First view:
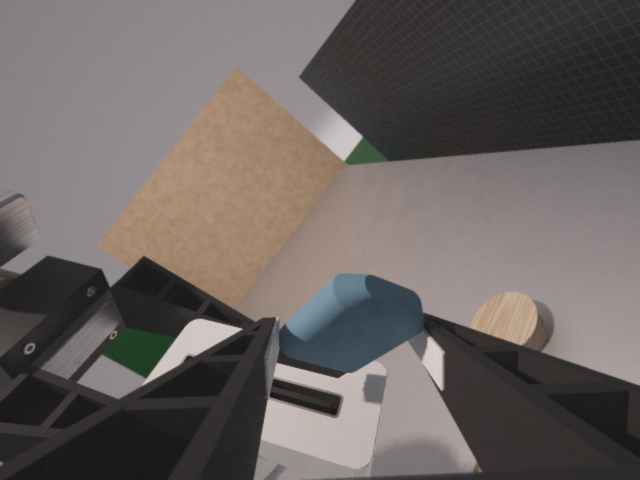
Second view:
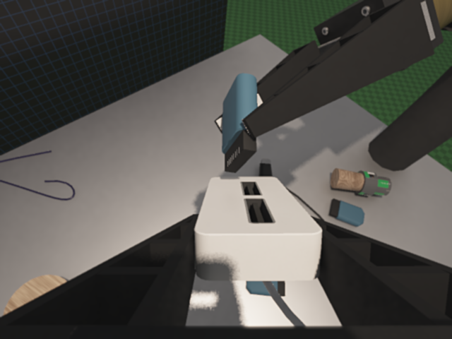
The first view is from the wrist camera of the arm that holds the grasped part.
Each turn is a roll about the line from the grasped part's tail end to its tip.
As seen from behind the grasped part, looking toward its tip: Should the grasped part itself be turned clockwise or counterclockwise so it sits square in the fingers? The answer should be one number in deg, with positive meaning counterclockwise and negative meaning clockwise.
3.3

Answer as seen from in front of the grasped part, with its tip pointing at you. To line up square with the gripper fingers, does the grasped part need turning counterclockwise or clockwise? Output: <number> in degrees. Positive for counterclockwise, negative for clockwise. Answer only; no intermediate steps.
-3.3

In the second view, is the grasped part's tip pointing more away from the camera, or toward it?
Toward
